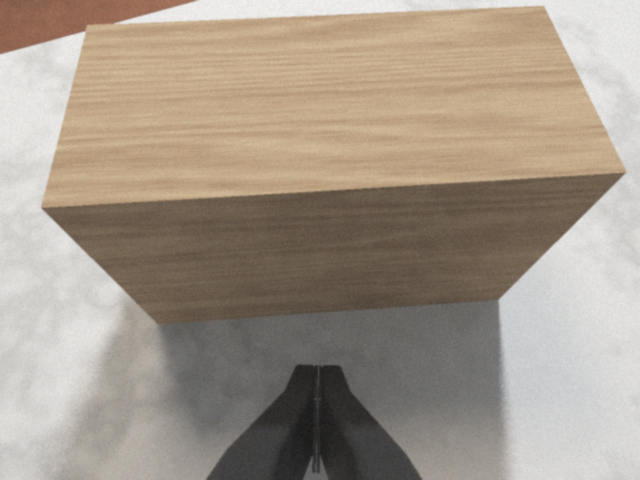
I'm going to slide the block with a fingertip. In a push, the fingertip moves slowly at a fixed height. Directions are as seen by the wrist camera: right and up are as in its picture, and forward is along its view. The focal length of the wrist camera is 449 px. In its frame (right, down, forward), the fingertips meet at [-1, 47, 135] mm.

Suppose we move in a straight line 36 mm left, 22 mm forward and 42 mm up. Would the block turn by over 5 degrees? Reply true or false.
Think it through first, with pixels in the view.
The push goes from [317, 396] to [214, 256].
In the view, it goes mostly up.
The center of mass is at [326, 185]. Projected to the push's height, it's at [325, 229].
The push's line passes left of the center of mass.
Pushing up, left of the center of mass, turns it clockwise.
Answer: true
